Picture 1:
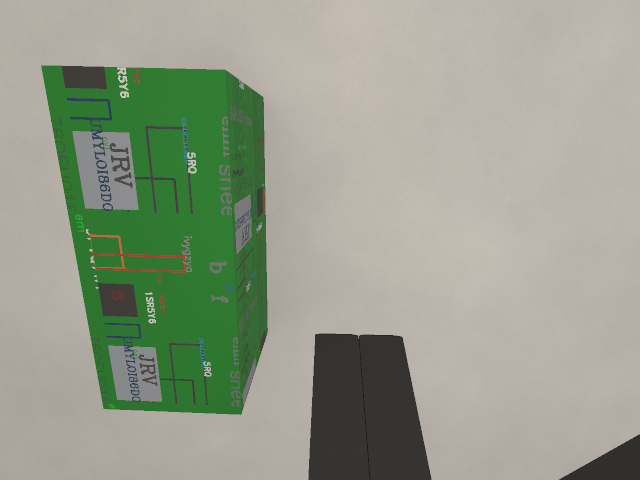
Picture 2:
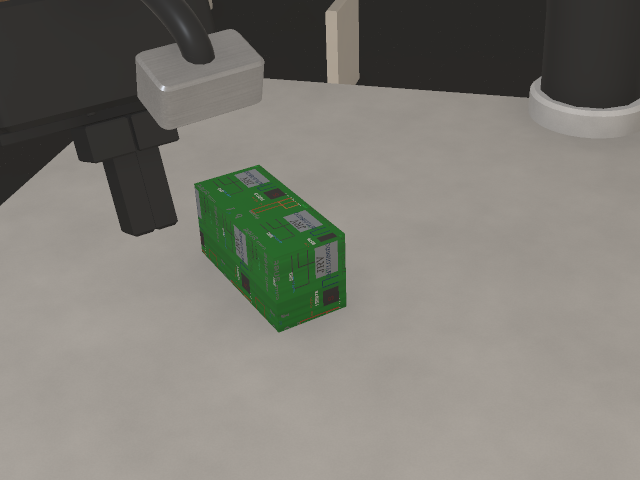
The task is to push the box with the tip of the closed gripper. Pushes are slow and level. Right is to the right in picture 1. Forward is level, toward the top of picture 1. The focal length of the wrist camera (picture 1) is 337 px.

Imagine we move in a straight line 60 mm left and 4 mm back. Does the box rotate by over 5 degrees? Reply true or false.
true
